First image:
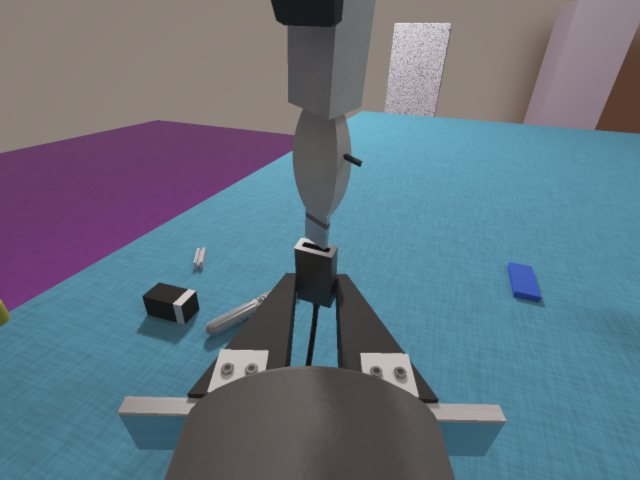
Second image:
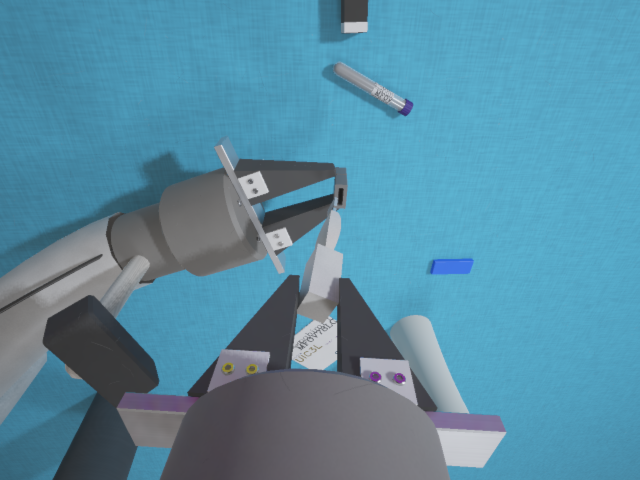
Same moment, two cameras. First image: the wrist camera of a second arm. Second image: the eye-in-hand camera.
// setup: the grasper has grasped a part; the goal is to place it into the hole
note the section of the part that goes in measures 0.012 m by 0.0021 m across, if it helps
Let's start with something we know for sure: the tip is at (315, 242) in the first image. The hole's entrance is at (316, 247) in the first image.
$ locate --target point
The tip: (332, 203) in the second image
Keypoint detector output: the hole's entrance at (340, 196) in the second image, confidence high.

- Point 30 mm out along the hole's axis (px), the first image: (315, 189)
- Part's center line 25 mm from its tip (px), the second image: (329, 224)
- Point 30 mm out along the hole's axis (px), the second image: (341, 217)
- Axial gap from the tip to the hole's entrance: 7.4 mm
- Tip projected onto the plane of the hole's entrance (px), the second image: (332, 199)
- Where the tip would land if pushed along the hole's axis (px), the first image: (316, 255)
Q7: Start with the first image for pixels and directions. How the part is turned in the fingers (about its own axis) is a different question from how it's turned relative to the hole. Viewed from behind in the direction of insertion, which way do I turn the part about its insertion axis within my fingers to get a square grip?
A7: Anticlockwise
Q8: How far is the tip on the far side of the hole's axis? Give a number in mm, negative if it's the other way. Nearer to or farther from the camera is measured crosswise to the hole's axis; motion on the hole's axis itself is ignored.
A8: -5.6
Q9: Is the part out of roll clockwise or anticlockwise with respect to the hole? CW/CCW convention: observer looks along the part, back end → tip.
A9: Clockwise
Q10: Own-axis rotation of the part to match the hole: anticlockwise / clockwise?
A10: Anticlockwise
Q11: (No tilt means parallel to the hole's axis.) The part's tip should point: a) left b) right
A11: b
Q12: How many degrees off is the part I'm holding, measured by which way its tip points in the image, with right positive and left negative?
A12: -3.0°
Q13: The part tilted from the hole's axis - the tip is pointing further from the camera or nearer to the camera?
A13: Further
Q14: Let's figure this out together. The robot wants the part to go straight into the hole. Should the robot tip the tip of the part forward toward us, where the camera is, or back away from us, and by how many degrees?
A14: Forward toward us, 5.8 degrees.
